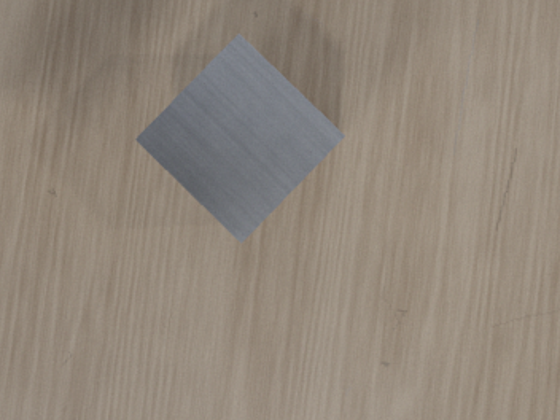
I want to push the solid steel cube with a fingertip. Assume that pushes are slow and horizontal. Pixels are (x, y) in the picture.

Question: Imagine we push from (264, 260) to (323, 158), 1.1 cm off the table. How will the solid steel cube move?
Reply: It slides, and turns counterclockwise by about 10° (seen from above).
